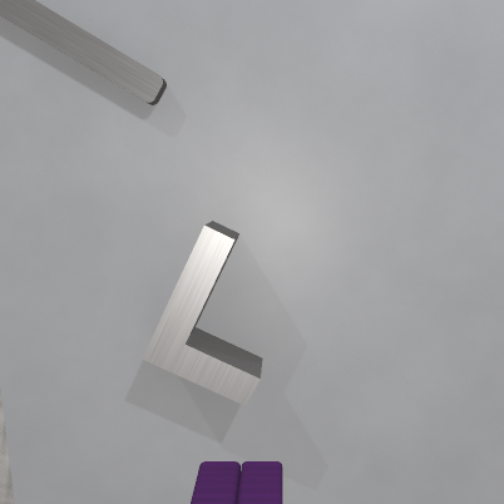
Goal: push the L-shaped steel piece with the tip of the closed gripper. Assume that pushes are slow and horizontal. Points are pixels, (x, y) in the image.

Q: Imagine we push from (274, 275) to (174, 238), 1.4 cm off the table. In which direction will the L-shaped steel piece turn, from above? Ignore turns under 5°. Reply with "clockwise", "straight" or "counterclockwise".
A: counterclockwise

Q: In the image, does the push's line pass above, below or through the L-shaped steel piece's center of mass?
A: Above it

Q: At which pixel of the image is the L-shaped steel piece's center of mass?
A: (202, 319)
